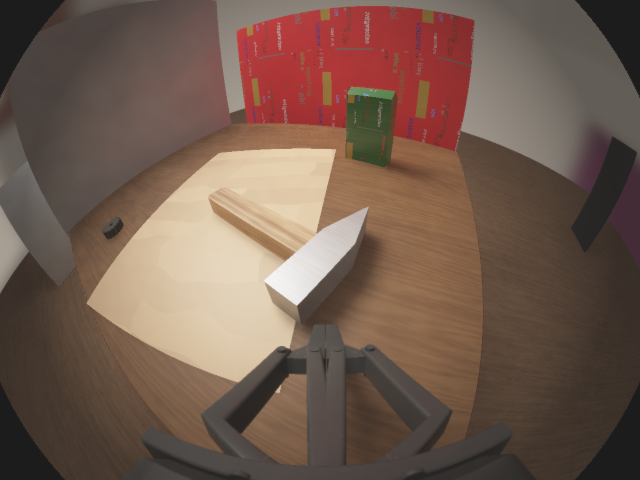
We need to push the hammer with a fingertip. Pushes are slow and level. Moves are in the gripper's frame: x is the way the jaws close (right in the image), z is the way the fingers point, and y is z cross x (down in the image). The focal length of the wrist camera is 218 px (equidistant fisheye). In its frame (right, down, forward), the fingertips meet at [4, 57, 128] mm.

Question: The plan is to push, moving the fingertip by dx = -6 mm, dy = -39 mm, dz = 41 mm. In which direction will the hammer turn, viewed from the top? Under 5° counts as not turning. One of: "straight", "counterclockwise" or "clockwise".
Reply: clockwise

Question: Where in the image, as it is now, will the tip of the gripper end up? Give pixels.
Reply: [316, 262]
